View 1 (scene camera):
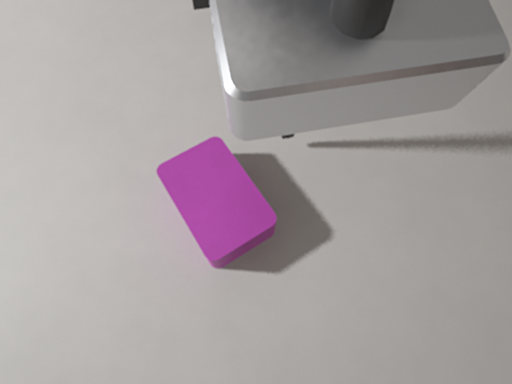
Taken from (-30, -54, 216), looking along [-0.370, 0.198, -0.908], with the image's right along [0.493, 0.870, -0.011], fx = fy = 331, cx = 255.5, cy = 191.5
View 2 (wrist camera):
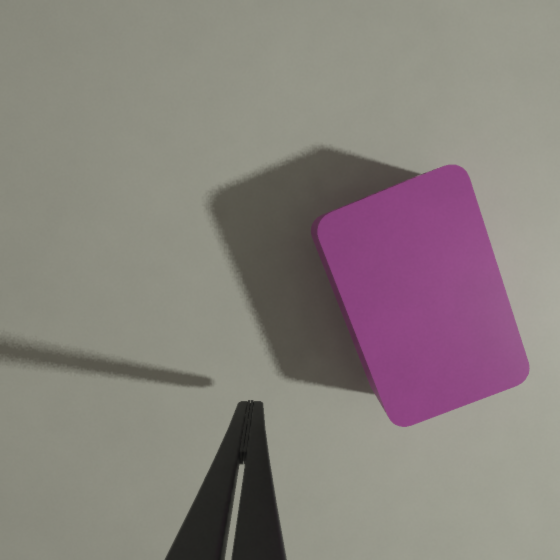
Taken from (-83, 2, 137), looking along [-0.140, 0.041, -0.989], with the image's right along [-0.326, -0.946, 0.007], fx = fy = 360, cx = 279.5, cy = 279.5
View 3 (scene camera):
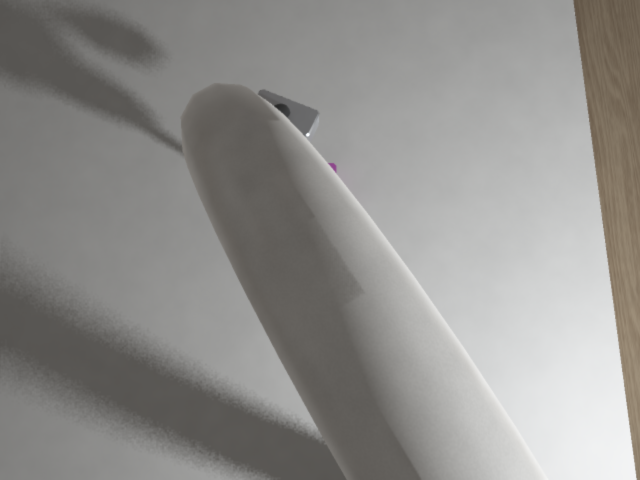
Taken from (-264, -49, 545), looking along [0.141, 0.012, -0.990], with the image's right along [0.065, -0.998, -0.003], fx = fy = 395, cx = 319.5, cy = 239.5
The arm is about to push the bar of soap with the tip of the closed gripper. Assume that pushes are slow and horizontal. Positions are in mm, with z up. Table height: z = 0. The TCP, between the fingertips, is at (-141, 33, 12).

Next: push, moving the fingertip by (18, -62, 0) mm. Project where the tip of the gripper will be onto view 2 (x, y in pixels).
(397, 305)

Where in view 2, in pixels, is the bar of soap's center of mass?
(413, 296)

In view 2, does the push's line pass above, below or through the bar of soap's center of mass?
Through it

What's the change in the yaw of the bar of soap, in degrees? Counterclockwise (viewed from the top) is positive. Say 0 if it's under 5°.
0

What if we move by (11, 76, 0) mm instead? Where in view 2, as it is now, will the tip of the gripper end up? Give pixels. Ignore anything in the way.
(49, 441)

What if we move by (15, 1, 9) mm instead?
(231, 378)

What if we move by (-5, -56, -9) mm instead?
(390, 361)

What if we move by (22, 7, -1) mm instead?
(211, 355)
